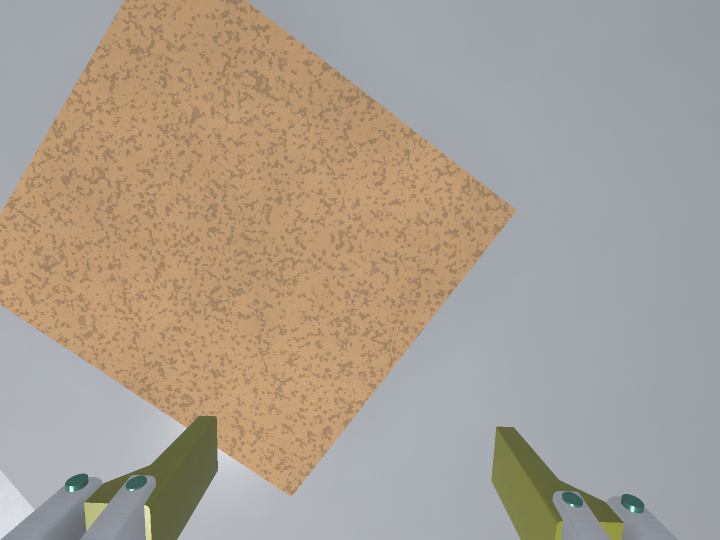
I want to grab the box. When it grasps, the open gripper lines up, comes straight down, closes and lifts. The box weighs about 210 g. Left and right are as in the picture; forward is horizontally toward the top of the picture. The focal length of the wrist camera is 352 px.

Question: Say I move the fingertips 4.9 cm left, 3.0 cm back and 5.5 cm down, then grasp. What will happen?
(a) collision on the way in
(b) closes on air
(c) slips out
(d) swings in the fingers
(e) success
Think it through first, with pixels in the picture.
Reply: Open fingertips: [170, 431] and [358, 438]
Their height above the table: 0.8 cm
Way in: clear.
The fingers overlap it by 2.1 cm from their tips.
They meet a corner or a slope.
That's too steep for friction to hold.
Answer: c
